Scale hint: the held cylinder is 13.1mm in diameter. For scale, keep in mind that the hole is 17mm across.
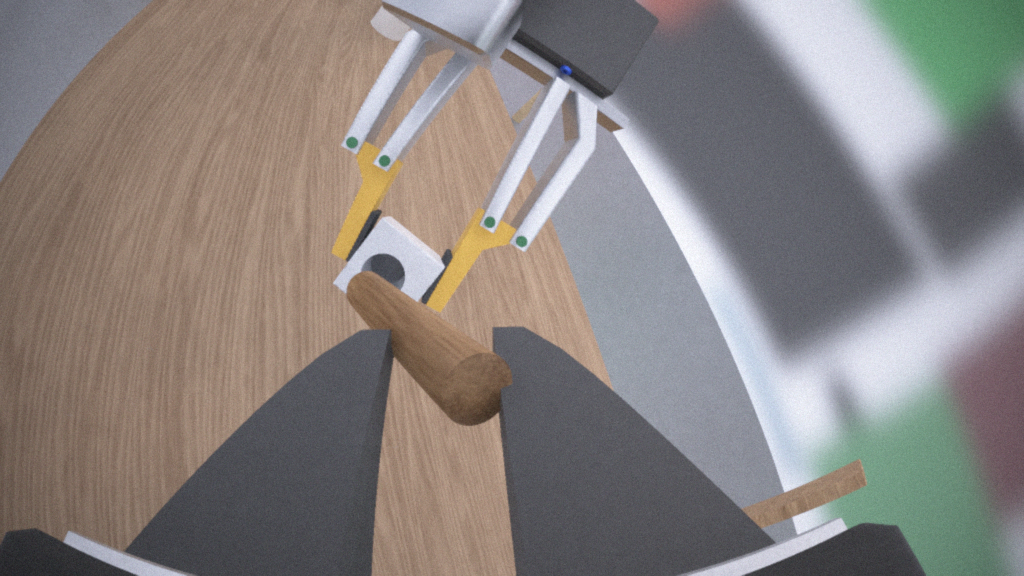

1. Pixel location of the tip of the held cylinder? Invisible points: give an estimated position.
(366, 291)

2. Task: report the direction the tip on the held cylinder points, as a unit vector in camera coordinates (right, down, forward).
[-0.55, -0.22, 0.81]

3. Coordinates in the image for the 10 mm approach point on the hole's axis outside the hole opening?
(380, 280)

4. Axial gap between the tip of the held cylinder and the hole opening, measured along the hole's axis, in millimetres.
Can't tell exactly from nearly end-on: about 9 to 25 mm. A side view would help.

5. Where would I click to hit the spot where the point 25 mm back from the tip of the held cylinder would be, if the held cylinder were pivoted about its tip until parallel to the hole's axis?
(354, 309)

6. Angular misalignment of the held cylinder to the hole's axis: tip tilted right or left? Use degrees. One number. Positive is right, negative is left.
-20

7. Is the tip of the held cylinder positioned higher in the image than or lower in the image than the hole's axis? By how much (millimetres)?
1.3 mm lower

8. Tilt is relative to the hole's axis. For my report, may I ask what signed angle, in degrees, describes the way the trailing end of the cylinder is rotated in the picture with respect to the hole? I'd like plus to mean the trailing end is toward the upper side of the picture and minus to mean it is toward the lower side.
-3°
